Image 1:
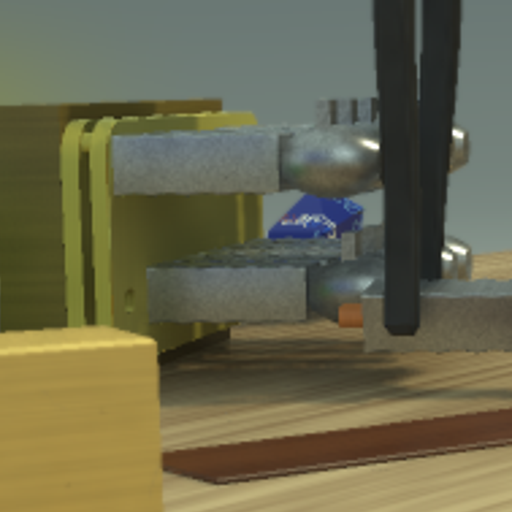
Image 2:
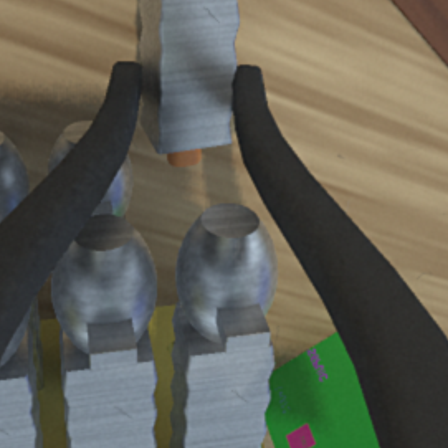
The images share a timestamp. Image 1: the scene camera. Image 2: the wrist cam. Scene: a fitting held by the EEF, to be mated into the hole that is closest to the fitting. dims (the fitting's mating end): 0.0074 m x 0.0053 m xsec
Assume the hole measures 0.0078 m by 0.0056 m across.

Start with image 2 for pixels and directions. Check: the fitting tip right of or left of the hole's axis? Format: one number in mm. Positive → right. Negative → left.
-1
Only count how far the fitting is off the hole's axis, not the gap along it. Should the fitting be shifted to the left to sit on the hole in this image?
No
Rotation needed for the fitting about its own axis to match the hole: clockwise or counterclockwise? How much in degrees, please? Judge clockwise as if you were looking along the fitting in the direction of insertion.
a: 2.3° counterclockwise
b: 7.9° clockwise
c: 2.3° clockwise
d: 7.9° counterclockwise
b
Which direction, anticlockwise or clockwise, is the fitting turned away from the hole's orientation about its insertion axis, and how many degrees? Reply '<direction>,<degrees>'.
anticlockwise,7.9
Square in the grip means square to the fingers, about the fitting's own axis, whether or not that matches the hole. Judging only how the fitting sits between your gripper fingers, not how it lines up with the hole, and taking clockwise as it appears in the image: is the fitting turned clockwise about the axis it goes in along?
No
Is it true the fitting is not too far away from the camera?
No
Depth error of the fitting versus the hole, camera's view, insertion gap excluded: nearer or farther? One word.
farther
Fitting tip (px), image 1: (341, 316)
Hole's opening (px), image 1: (129, 300)
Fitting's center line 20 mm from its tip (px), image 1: (423, 315)
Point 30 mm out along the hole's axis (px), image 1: (250, 299)
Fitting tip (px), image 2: (183, 160)
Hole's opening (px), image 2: (183, 348)
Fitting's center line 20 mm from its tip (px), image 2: (186, 77)
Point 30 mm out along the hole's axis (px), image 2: (186, 252)
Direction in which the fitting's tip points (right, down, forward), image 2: [-0.02, 0.88, 0.48]
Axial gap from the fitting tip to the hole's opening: 52 mm
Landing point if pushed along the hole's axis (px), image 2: (178, 336)
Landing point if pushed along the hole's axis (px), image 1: (131, 317)
